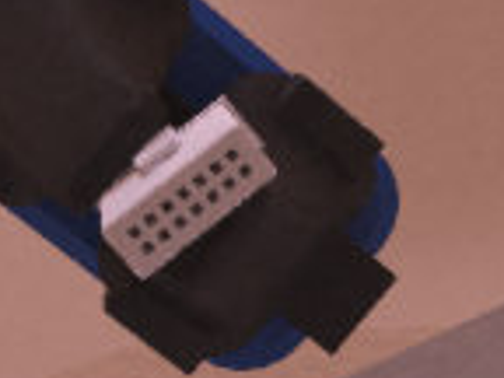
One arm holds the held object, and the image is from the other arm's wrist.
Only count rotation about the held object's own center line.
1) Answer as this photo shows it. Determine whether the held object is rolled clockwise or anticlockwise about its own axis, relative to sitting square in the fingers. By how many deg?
11 degrees clockwise
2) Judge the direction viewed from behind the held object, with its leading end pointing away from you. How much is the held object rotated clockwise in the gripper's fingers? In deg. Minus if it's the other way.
-11
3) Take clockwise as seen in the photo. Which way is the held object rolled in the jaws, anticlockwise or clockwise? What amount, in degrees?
11 degrees clockwise
